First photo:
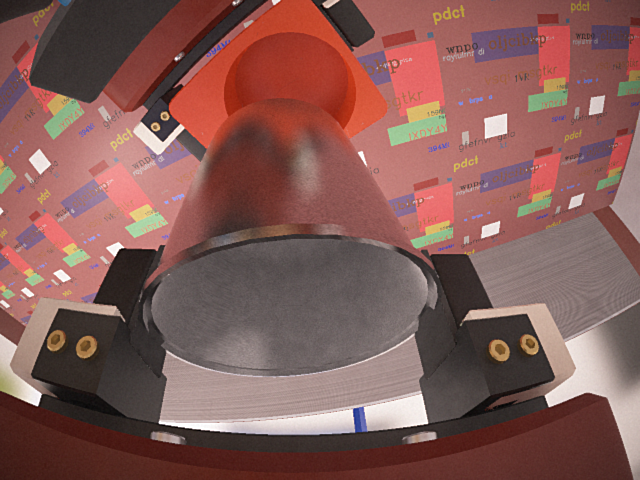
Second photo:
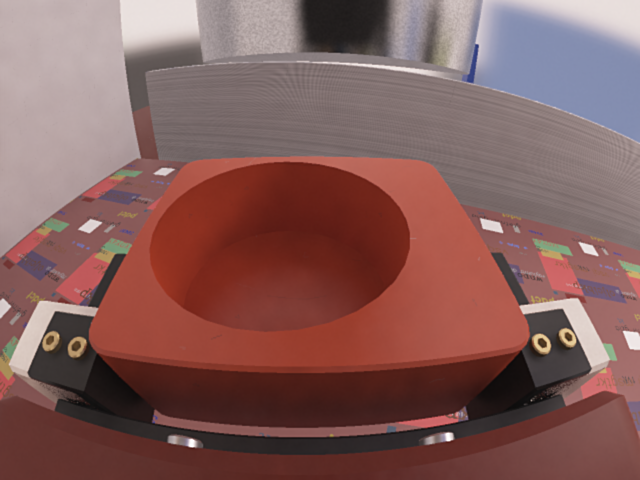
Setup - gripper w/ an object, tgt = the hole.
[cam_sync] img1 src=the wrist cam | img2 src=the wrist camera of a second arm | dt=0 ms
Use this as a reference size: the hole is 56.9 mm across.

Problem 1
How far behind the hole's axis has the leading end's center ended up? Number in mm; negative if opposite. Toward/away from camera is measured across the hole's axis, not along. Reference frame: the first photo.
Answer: 16
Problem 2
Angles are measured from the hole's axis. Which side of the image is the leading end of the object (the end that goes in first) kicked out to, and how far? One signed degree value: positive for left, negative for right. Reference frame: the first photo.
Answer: 6°
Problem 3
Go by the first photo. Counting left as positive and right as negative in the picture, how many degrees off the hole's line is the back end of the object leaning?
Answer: -6°
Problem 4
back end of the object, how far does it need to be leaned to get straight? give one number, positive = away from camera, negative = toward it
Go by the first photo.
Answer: -6°
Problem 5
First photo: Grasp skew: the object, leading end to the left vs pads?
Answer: yes
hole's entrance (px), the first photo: [289, 97]
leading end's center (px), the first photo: [279, 164]
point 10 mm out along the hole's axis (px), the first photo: [288, 103]
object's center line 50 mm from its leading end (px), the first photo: [288, 281]
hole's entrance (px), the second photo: [277, 219]
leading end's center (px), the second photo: [336, 59]
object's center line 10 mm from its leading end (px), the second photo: [338, 12]
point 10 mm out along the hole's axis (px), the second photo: [275, 178]
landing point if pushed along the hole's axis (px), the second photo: [330, 192]
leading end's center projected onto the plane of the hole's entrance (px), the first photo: [283, 130]
